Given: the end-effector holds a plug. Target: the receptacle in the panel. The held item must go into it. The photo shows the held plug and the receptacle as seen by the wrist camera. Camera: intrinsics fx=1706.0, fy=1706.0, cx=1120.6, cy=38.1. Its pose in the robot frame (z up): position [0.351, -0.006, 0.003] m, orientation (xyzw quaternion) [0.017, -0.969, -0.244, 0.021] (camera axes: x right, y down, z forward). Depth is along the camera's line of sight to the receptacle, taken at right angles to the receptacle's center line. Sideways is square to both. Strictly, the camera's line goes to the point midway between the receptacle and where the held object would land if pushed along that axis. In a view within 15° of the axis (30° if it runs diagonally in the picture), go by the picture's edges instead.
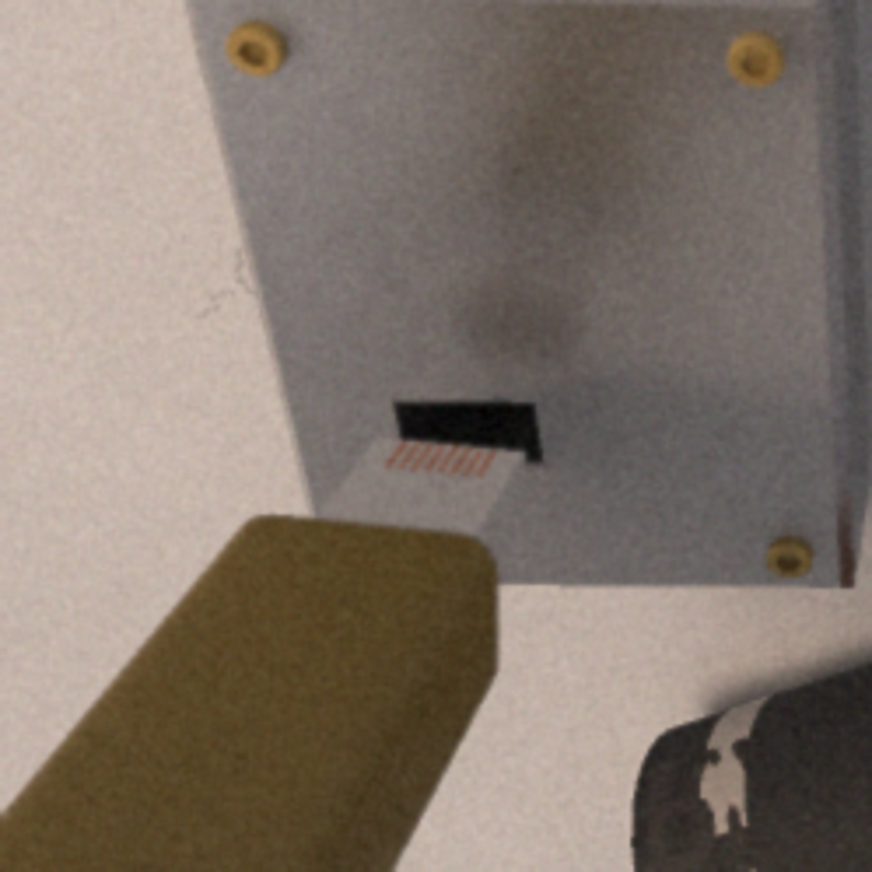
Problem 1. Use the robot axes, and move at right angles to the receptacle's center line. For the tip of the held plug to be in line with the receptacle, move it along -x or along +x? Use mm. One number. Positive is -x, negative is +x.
-2

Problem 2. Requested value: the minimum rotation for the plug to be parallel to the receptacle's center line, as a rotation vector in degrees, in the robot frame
[-9, -3, 0]

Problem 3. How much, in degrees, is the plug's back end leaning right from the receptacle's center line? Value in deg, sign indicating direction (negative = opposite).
-6

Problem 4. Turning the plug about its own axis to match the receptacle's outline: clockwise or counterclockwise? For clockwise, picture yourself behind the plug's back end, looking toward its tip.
Counterclockwise

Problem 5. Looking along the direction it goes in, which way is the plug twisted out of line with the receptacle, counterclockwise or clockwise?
It's twisted 4° clockwise out of line.

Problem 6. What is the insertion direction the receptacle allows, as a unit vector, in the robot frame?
[0.00, 0.00, -1.00]

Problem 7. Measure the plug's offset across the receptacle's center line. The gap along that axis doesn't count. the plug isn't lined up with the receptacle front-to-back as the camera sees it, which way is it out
forward, toward the camera

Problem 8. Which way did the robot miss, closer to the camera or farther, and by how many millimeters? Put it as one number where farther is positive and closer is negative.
-4 mm

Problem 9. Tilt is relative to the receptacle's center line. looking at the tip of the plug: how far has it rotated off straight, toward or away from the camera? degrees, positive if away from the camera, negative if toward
+7°

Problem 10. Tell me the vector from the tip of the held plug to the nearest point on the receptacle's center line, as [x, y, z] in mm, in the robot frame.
[2.0, 3.4, 0.0]

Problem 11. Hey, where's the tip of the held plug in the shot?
(453, 479)

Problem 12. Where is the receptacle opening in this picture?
(469, 432)

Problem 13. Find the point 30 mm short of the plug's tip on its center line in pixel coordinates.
(271, 751)

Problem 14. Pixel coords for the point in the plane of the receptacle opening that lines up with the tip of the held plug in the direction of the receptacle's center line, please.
(487, 401)
